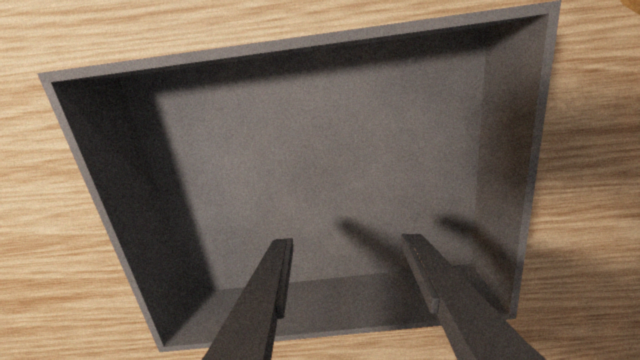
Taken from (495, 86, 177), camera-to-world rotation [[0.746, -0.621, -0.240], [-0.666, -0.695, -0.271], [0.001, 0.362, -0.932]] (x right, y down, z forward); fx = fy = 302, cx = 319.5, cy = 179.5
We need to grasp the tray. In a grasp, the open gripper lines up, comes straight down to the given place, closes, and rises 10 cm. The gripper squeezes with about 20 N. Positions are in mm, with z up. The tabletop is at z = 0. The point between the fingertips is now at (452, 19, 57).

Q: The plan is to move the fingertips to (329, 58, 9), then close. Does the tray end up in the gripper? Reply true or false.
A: true
